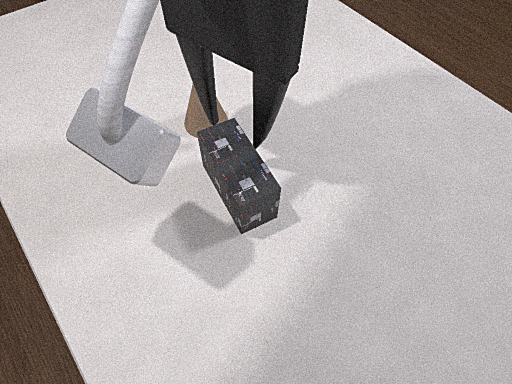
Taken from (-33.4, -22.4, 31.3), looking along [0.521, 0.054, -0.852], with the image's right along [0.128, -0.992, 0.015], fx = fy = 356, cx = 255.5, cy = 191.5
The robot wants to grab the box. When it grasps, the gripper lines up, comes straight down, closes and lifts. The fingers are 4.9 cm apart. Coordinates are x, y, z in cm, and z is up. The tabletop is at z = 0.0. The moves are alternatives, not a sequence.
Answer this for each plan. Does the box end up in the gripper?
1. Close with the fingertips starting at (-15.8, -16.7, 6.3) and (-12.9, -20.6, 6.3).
No.
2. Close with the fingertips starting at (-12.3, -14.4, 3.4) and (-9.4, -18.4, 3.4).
Yes.
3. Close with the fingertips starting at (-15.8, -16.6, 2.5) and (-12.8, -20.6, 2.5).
Yes.
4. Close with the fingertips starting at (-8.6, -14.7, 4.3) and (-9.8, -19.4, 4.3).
No.
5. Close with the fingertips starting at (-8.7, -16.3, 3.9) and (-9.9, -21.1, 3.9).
No.
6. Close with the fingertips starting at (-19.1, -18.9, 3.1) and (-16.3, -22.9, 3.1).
Yes.
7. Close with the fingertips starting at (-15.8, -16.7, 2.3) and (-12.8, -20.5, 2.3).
Yes.
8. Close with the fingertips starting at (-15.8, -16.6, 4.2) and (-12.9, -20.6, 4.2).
Yes.
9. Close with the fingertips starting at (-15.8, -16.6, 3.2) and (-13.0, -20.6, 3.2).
Yes.
